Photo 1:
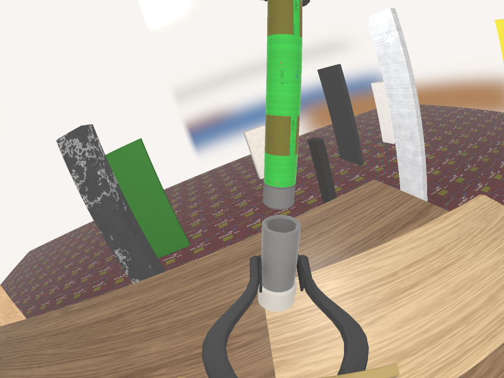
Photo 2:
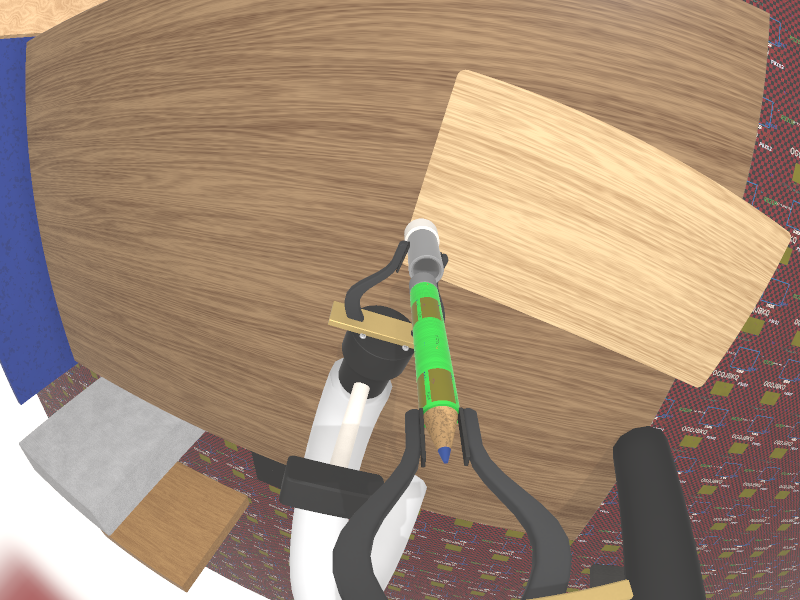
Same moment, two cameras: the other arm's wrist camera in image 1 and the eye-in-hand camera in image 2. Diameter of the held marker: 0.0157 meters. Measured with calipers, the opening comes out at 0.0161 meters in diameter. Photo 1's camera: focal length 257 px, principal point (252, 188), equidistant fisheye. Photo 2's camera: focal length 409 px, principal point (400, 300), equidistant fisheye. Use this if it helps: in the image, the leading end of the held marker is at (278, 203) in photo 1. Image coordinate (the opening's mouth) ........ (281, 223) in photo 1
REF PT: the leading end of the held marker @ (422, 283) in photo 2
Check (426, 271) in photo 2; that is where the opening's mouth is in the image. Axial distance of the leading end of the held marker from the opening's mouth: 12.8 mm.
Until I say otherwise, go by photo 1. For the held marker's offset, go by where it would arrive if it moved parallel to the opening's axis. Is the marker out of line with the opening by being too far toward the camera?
Yes
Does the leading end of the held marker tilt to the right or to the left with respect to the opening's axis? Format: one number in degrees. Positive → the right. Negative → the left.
-1
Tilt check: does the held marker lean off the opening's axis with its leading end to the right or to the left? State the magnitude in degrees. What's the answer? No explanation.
left, 1 degree
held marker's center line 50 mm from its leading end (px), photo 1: (283, 103)
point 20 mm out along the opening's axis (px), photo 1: (283, 189)
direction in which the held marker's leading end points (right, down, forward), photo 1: [-0.01, 0.93, 0.37]
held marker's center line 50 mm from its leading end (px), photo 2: (429, 337)
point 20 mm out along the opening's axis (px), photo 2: (428, 288)
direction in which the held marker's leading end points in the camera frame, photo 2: [-0.02, -0.54, 0.84]
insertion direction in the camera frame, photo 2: [-0.01, -0.53, 0.85]
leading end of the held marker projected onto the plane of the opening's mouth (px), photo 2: (421, 272)
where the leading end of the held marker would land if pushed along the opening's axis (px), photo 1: (277, 225)
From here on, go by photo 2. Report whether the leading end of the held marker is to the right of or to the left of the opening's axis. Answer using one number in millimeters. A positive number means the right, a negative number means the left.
-3.2
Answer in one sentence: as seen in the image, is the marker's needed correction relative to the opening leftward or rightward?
Its needed correction is rightward.
